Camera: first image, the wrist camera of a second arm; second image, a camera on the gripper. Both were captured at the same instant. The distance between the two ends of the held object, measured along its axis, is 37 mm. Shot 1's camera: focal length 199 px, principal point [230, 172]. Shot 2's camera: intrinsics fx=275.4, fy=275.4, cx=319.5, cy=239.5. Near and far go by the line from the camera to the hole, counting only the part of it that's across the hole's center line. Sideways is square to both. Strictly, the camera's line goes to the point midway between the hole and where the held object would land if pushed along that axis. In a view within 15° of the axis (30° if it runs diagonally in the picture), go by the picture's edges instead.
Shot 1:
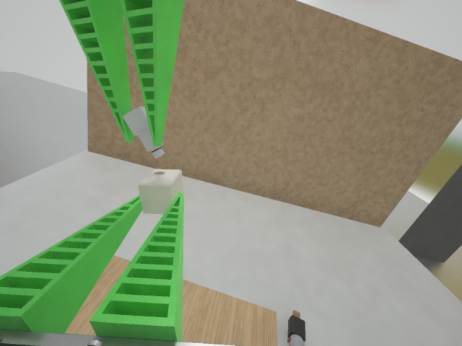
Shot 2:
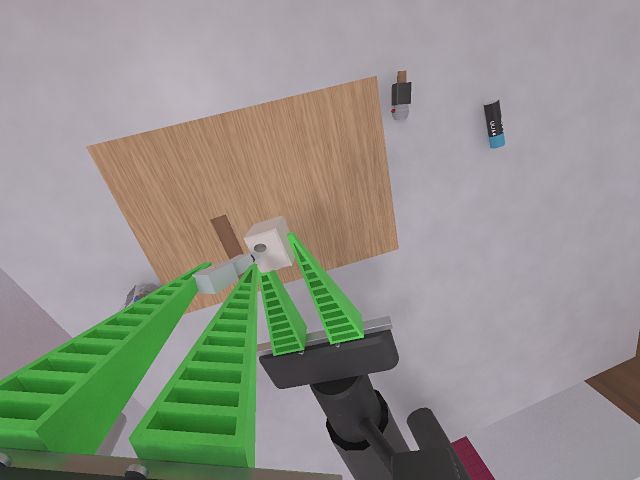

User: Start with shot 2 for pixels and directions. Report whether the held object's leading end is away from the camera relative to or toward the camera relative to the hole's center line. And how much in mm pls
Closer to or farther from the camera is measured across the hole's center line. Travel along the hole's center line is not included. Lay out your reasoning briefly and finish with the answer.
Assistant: Shot 2: tip at [255, 255], hole at [260, 248]
Shot 1: tip at [160, 156], hole at [159, 173]
Let g be the gap along the axis, d the offset away from shot 2's camera, and s the offset to the right in shot 2
s ≈ -0.3 mm
In shot 2 it looks 5.3 mm out along the axis: 0.52 g + 0.85 d = 5.3
In shot 1 it looks 13.2 mm out along the axis: 0.93 g - 0.11 d - 0.36 s = 13.2
Solving: g = 13.8 mm, d = -2.2 mm
Final answer: toward, 2.2 mm
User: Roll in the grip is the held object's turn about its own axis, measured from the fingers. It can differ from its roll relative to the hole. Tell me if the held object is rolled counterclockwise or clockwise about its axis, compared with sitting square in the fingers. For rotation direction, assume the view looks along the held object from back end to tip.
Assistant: counterclockwise
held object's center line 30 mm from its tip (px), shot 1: [140, 120]
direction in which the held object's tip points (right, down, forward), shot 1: [0.44, 0.88, 0.17]
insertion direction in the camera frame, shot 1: [-0.02, 0.92, 0.39]
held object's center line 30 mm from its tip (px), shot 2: [215, 277]
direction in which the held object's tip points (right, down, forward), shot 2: [0.55, -0.36, 0.76]
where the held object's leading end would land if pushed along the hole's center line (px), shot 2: [261, 245]
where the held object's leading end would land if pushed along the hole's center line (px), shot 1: [162, 172]
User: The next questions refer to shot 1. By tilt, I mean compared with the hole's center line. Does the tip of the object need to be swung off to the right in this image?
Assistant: No.
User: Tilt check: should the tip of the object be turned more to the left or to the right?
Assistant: left
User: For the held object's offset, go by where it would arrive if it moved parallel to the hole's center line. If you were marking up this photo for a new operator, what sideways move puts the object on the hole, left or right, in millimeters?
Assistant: Left, 2.1 mm
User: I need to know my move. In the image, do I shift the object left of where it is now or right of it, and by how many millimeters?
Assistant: Left of it, 2.1 mm
